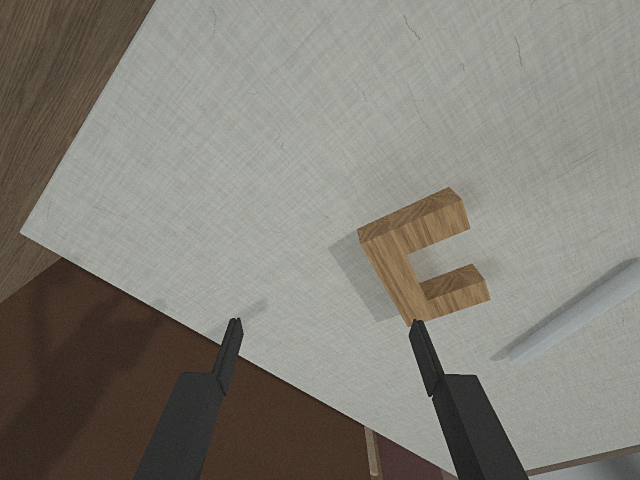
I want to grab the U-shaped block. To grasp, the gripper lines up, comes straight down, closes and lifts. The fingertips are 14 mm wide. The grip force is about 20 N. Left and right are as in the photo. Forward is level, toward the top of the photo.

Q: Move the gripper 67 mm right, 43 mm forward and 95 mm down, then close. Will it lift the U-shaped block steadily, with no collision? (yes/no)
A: no

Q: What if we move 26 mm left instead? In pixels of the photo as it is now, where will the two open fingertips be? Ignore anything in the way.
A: (194, 325) and (363, 327)

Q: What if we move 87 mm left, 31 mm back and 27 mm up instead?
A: (72, 406) and (248, 407)

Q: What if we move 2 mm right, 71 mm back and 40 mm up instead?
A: (249, 467) and (411, 467)

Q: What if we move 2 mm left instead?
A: (238, 325) and (406, 327)

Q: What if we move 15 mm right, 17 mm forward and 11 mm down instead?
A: (269, 288) and (437, 290)

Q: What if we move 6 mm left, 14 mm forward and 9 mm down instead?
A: (231, 294) and (400, 296)

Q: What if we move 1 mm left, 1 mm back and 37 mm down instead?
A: (253, 280) and (392, 282)

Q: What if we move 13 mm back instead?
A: (246, 340) and (406, 342)
